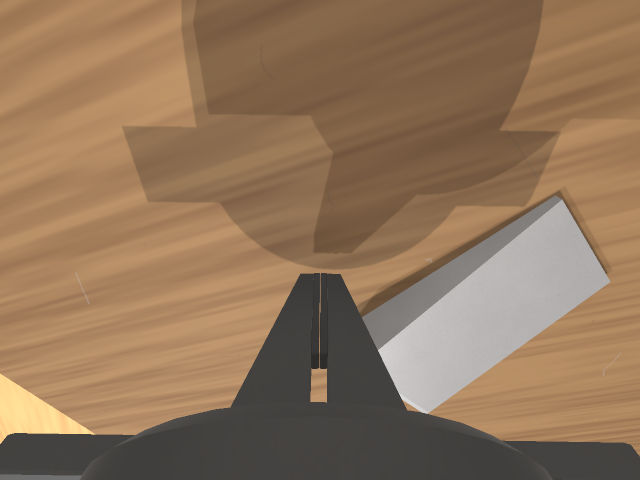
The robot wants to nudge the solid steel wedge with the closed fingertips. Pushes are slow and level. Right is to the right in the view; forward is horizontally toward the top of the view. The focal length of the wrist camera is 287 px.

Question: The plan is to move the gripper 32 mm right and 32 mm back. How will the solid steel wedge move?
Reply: It slides, and turns counterclockwise by about 20° (seen from above).

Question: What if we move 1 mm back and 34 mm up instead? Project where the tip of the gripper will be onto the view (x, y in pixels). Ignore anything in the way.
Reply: [319, 375]

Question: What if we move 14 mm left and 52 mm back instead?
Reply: [288, 370]
